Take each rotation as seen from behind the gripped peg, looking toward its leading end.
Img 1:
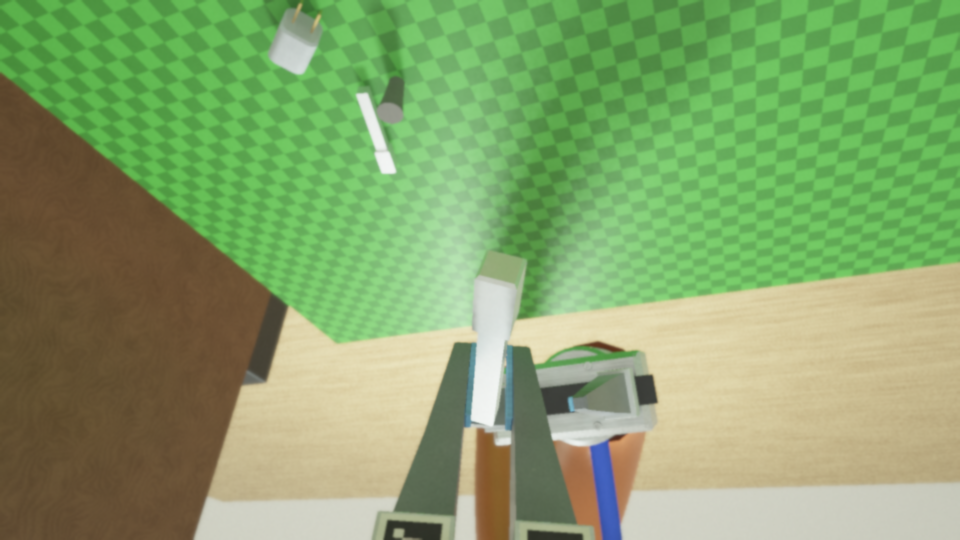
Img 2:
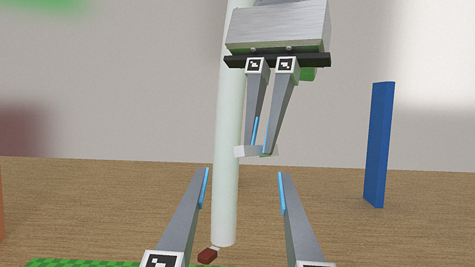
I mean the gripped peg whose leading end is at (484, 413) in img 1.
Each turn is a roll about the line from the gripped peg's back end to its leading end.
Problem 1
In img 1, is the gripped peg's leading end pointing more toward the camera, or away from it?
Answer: away
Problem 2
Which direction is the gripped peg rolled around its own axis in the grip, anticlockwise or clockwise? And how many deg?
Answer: 13.2° clockwise
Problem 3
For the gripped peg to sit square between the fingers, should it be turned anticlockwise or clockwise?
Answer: anticlockwise
